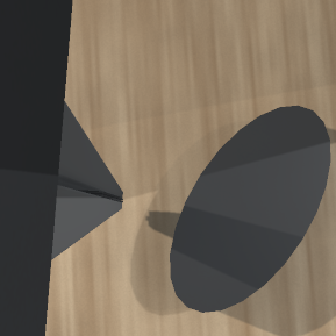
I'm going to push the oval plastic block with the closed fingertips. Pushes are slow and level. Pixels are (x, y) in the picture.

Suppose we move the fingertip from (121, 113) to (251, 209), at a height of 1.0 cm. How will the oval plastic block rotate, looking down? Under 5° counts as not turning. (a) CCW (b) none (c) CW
b
